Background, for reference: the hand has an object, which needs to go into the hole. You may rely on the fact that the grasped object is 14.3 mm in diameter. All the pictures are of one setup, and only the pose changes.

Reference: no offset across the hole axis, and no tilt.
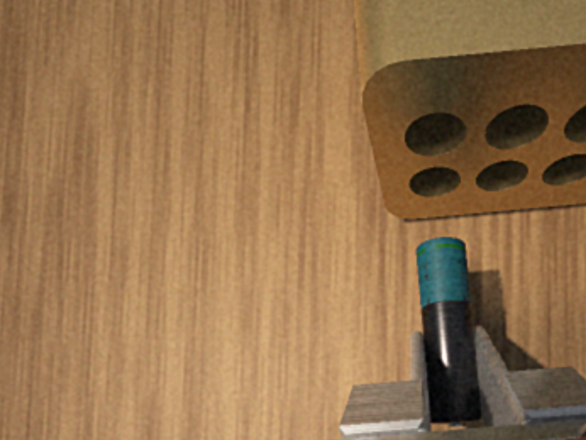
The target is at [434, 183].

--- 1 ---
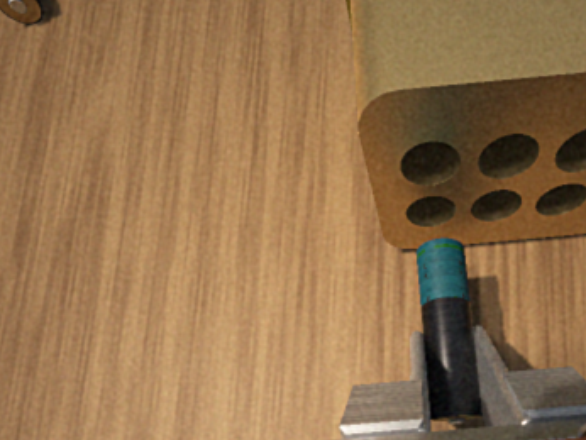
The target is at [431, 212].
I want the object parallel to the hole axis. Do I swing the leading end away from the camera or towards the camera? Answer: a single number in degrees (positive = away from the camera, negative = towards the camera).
0
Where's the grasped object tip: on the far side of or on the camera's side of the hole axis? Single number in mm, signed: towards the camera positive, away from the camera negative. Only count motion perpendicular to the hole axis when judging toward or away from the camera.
-2
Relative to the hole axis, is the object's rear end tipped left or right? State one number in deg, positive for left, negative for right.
0

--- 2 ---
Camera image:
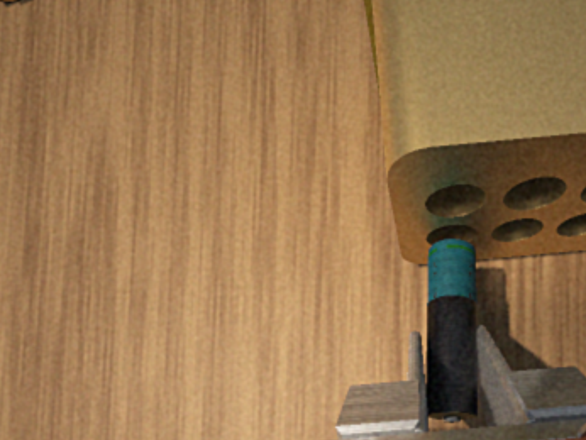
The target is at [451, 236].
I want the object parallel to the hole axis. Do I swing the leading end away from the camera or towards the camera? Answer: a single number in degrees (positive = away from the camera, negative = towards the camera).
-10
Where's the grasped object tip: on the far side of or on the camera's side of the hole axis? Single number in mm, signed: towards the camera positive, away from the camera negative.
-3
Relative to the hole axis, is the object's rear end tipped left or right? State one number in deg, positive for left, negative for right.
5

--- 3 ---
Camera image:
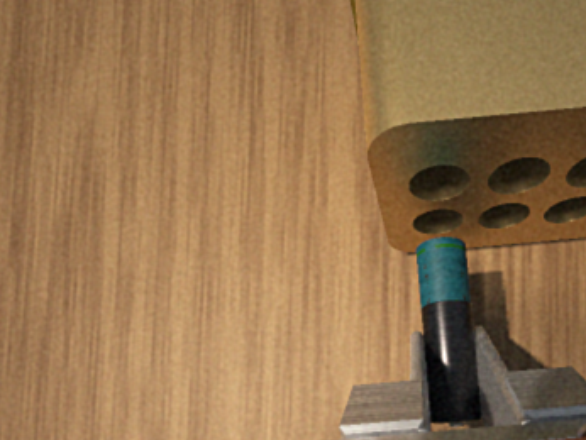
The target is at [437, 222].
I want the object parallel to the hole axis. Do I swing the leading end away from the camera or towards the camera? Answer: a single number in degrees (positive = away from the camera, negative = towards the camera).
0
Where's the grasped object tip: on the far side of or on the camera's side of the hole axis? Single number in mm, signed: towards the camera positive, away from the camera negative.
2
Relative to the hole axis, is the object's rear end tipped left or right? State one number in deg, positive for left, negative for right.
0

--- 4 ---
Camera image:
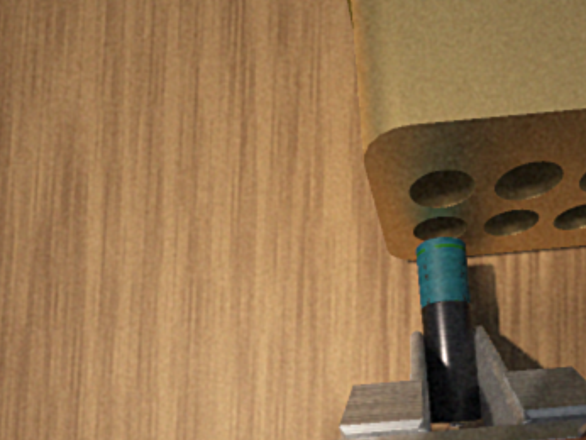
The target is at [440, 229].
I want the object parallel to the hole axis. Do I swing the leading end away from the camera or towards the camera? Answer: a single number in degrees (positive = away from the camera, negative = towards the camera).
0
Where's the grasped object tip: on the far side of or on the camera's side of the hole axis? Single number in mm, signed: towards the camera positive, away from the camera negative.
-5
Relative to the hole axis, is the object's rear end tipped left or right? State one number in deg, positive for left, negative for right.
0

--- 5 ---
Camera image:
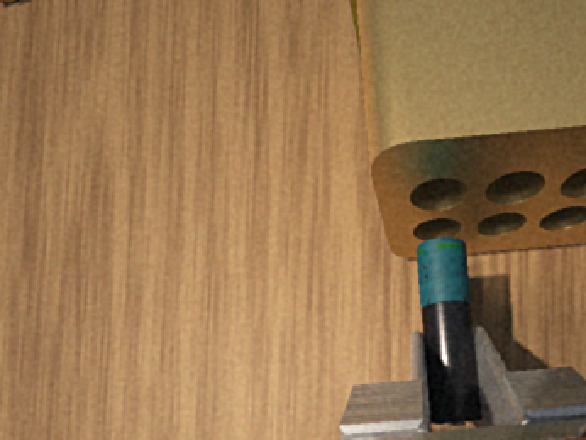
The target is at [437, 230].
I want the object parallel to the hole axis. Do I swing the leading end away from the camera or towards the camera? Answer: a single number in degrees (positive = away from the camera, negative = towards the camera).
1
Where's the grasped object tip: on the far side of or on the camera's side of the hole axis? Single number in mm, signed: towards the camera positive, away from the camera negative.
7
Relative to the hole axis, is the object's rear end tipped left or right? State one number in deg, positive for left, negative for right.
0

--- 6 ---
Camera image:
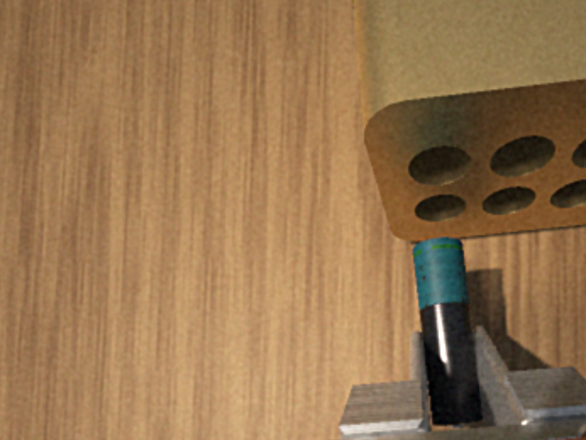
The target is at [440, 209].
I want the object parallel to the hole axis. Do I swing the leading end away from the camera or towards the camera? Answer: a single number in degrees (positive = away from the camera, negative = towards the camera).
3
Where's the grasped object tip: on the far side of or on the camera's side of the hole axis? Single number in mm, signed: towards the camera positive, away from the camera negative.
1
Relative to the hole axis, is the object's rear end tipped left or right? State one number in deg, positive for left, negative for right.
-1

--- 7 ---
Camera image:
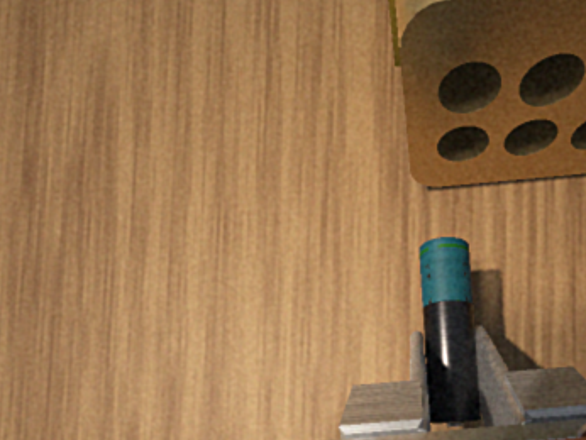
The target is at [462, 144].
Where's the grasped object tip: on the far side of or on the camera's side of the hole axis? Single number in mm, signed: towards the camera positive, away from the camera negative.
-1
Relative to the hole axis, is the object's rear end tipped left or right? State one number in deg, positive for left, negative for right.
1
